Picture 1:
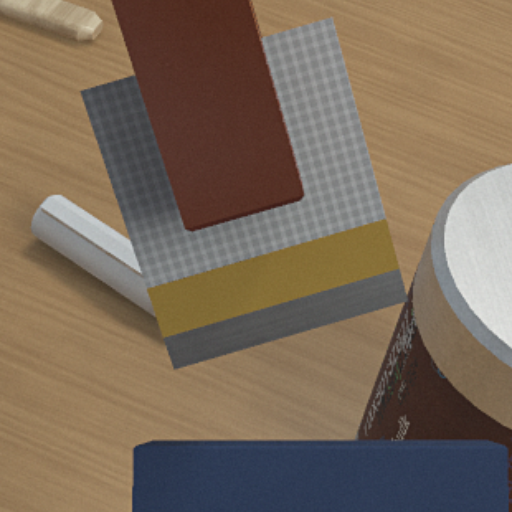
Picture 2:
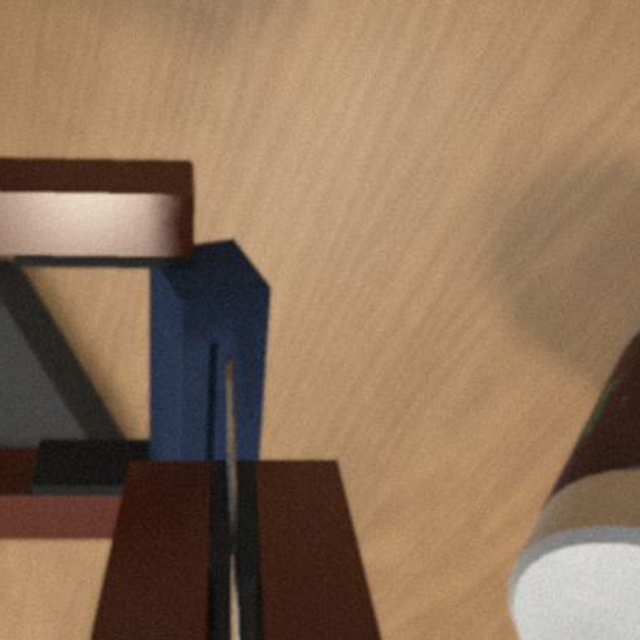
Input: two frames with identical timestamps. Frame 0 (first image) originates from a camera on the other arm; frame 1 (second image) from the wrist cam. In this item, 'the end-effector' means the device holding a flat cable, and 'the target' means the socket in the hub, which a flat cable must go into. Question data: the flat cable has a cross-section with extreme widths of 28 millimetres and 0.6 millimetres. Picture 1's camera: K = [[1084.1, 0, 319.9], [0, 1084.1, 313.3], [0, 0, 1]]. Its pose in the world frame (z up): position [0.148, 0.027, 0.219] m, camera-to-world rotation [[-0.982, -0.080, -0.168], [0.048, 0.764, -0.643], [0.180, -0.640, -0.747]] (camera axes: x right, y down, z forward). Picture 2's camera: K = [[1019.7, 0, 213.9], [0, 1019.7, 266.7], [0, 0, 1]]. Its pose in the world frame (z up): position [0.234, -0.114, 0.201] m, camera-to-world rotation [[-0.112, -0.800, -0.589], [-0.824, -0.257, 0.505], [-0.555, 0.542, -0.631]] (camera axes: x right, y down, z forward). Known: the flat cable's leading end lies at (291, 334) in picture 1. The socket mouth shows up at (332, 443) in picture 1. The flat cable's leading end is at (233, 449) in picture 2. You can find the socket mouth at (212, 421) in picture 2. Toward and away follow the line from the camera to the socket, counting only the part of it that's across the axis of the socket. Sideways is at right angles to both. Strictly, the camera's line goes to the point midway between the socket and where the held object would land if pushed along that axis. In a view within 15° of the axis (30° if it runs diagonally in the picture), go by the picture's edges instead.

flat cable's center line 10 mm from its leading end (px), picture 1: (266, 253)
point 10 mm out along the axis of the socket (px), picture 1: (332, 356)
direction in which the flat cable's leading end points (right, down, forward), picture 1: [0.27, 0.92, 0.28]
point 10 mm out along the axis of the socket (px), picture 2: (234, 463)
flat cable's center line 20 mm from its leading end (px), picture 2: (233, 518)
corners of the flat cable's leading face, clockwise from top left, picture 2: (226, 358), (231, 357), (239, 537), (235, 538)
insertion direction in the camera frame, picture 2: [-0.33, -0.47, 0.82]
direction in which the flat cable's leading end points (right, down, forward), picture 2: [0.01, -0.24, 0.97]
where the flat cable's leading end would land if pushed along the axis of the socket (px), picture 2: (204, 398)
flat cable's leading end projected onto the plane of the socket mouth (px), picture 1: (290, 443)
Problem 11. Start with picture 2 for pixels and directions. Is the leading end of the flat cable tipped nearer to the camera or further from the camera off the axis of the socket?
further
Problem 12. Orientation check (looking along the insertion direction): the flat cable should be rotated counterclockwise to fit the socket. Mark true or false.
False
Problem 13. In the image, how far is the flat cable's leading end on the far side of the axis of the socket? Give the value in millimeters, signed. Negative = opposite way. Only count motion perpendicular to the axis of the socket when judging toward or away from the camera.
-4.9
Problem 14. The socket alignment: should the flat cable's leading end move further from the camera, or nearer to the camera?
further
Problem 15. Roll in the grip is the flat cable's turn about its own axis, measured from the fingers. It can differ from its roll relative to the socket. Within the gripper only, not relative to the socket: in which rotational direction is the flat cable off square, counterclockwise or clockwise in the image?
Counterclockwise
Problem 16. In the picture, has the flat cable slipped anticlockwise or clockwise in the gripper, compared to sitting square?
anticlockwise
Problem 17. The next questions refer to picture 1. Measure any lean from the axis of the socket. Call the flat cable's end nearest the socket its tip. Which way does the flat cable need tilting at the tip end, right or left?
Left
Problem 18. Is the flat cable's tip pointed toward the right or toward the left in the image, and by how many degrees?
Toward the right, 16°
